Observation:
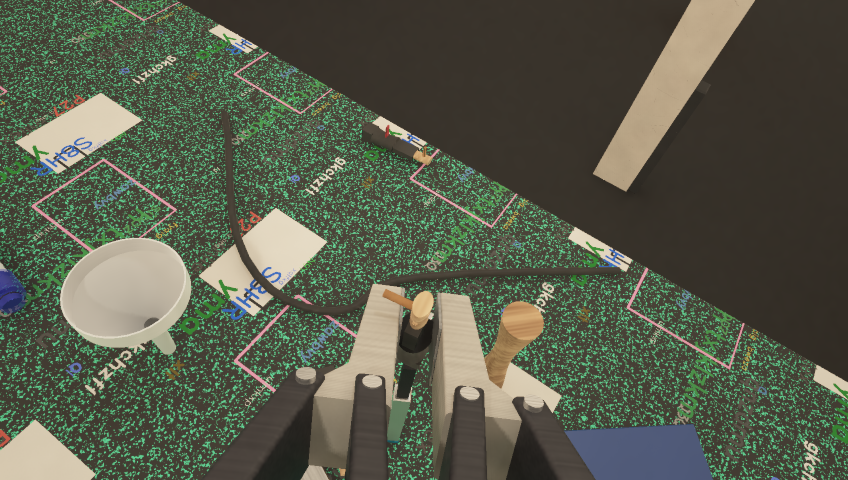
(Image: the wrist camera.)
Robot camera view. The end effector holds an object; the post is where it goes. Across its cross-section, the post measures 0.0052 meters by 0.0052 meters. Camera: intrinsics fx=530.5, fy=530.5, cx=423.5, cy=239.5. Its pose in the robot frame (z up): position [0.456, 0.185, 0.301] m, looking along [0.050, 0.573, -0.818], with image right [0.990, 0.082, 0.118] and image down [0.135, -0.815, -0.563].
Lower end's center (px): [410, 350]
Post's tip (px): [410, 363]
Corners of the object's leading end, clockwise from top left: [403, 330], [430, 343], [417, 370], [390, 357]
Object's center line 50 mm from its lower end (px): [421, 311]
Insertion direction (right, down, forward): [-0.12, 0.56, 0.82]
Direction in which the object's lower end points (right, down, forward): [-0.08, 0.41, 0.91]
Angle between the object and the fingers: 47°

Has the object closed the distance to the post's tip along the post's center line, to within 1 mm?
No
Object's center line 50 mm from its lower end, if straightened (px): [427, 282]
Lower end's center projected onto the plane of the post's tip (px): [407, 361]

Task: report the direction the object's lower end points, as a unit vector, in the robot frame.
[0.02, 0.18, -0.98]

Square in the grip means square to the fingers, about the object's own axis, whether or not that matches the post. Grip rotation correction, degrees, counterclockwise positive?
+19°

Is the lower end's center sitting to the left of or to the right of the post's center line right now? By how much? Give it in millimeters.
Left, 1.1 mm

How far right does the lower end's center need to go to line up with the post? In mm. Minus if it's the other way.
1.1

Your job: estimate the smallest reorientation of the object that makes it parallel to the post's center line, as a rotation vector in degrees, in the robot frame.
[-10, 1, 0]

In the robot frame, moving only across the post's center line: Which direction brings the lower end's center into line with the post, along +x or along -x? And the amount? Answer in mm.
+x, 1.1 mm

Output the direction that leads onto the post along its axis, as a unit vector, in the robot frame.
[0.00, 0.00, -1.00]

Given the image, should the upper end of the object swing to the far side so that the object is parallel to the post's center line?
Yes

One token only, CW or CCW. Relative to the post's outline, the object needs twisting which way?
CCW

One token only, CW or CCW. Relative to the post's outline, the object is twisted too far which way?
CW
